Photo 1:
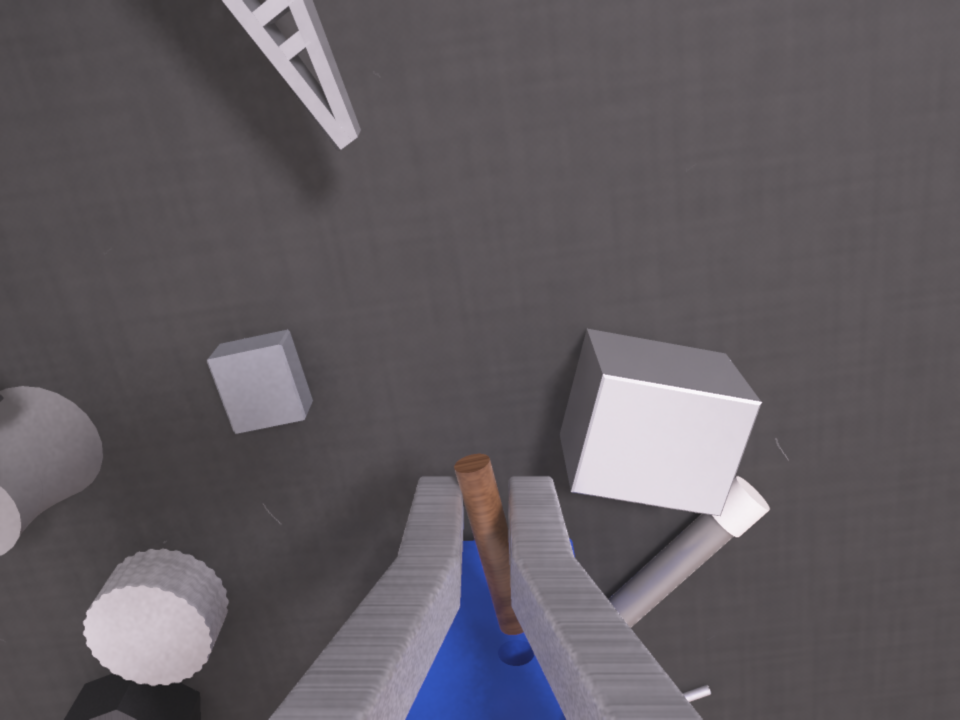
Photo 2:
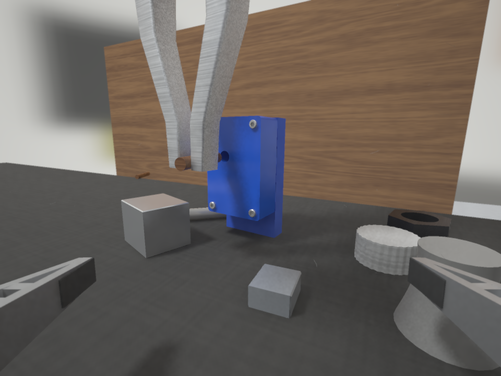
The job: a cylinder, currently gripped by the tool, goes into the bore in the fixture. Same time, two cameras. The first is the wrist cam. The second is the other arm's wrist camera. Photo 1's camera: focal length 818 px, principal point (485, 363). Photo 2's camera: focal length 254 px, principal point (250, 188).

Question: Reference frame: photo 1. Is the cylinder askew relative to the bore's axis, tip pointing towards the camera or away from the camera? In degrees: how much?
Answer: 1 deg towards

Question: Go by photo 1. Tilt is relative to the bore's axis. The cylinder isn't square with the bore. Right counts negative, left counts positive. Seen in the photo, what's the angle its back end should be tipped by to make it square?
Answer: -11°

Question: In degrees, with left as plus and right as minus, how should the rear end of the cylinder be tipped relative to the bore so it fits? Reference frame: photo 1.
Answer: -11°
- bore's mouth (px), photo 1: (516, 652)
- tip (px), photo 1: (516, 623)
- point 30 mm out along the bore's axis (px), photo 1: (512, 544)
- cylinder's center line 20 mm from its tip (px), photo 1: (496, 551)
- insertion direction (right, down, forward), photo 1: [0.05, 0.92, 0.39]
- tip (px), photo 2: (217, 157)
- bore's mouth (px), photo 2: (224, 156)
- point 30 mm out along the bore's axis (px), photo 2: (195, 159)
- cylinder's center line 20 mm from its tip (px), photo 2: (201, 160)
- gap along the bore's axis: 0.9 cm
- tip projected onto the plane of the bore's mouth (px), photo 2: (224, 156)
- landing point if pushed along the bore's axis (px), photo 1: (517, 652)

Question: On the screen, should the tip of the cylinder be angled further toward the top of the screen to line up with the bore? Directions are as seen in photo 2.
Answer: No

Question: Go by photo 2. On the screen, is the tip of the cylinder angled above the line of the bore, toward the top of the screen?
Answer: Yes
